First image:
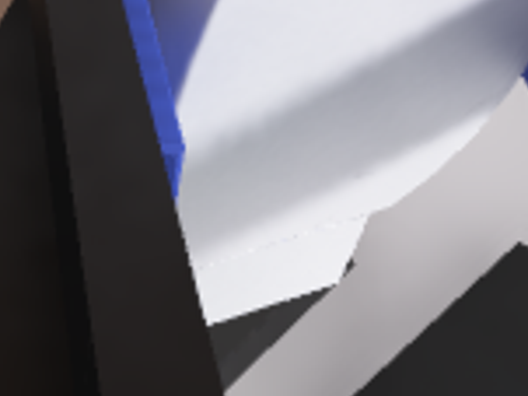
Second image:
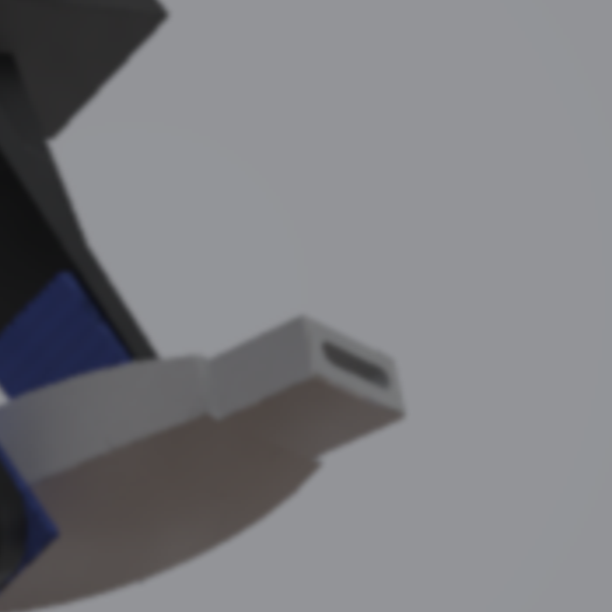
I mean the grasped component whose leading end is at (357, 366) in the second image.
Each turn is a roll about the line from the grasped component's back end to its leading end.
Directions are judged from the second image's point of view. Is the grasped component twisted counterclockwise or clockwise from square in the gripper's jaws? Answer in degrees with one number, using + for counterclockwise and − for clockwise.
-20
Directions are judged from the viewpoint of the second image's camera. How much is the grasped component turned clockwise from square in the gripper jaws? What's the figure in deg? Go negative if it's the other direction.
20
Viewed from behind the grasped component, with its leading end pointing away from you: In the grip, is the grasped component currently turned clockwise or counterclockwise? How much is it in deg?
Counterclockwise, 20 deg
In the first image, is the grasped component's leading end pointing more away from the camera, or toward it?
Away
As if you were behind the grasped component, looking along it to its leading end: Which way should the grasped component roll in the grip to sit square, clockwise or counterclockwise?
Clockwise
